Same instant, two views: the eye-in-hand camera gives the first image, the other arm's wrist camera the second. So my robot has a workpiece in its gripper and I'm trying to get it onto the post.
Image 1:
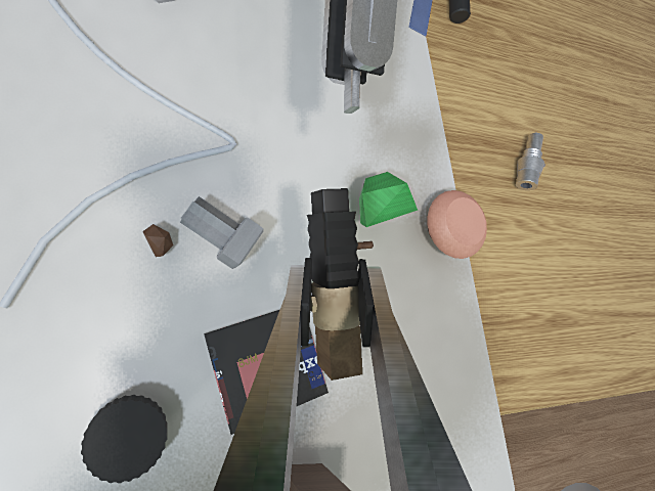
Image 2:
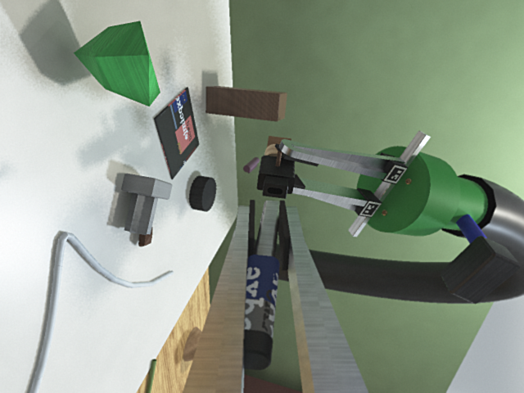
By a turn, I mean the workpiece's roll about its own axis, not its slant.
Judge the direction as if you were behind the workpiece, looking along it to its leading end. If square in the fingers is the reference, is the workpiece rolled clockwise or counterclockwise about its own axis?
clockwise

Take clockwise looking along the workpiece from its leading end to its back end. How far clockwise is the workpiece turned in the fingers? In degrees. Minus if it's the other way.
-17.1

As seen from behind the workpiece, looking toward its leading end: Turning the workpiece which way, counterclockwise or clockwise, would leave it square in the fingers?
counterclockwise

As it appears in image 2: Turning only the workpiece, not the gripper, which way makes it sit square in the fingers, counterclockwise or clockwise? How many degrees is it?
clockwise, 17.1°
